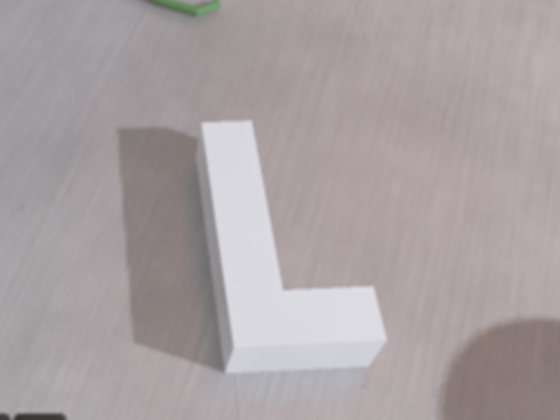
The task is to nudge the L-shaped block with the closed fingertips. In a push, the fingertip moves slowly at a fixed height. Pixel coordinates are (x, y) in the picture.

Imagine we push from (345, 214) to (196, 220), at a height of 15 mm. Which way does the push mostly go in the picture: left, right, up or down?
left

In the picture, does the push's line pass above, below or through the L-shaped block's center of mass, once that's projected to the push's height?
Above it

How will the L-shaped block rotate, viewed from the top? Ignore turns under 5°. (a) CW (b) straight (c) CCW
c
